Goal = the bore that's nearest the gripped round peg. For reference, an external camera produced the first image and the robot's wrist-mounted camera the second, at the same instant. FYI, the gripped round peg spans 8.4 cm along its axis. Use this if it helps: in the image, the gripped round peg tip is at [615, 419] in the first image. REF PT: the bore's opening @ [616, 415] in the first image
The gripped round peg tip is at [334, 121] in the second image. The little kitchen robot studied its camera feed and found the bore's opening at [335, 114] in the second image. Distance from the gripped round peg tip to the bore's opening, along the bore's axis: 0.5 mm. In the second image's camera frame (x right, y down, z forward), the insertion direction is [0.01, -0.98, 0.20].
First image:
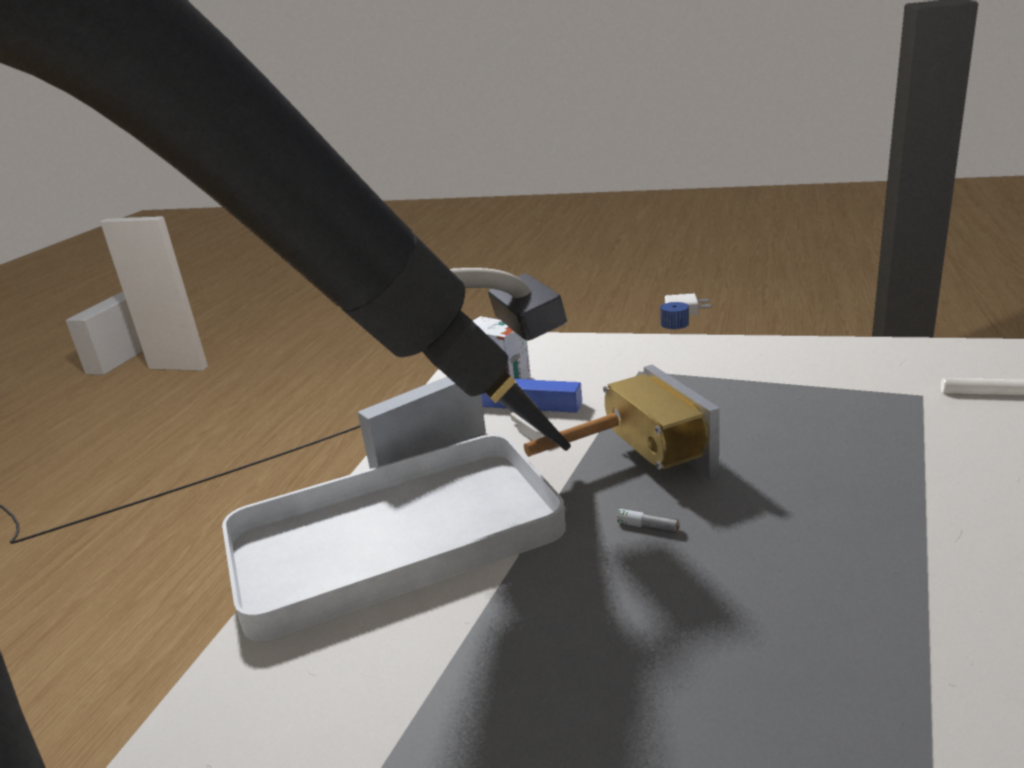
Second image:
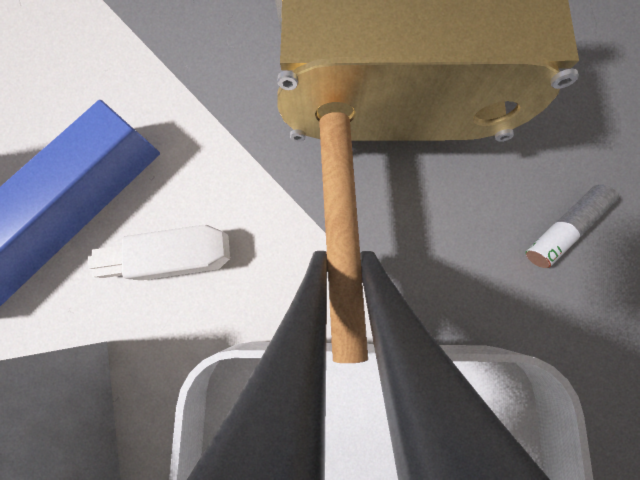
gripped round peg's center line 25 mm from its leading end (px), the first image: [589, 428]
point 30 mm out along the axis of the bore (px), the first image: [584, 425]
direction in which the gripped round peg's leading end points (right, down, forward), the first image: [0.89, -0.28, 0.36]
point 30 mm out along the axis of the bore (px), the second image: [335, 193]
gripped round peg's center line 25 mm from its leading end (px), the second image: [338, 184]
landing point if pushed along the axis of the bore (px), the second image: [334, 120]
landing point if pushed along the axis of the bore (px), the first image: [616, 419]
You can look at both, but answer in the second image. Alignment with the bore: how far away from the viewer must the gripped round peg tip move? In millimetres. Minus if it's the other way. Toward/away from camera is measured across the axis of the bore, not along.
-3.4
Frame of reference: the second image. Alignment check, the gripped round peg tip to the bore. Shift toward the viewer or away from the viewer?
toward
